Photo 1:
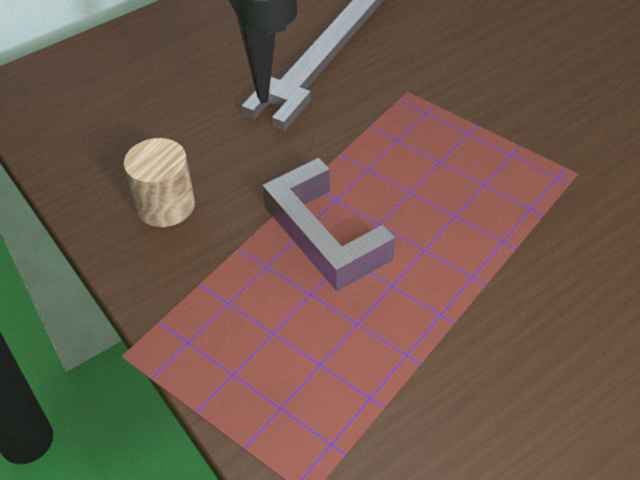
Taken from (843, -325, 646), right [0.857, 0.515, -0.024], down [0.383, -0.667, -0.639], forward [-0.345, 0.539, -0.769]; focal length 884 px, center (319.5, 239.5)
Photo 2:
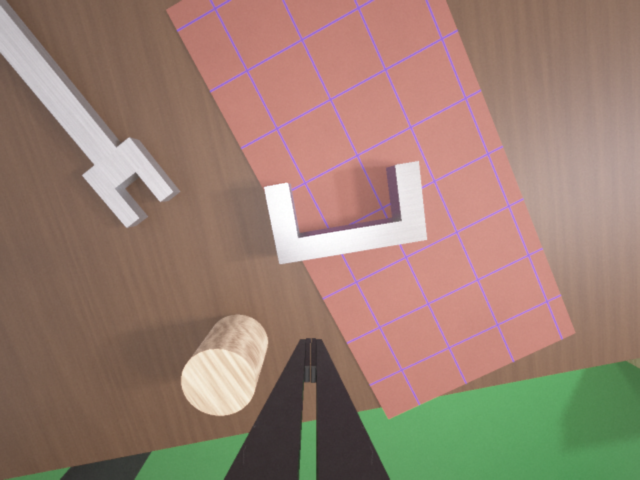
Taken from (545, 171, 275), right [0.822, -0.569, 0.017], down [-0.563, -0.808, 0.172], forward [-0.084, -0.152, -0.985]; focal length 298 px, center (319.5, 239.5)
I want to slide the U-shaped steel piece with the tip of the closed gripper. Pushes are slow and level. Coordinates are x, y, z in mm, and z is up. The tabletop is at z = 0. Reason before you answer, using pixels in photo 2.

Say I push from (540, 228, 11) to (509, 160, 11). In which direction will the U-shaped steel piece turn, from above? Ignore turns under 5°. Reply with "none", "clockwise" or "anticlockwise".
Center of mass: (346, 222)
Path: (272, 135) to (288, 221)
Looking along the push, its line passes 51 mm right of the center of mass.
Pushing on the right turns it counterclockwise.
Answer: anticlockwise
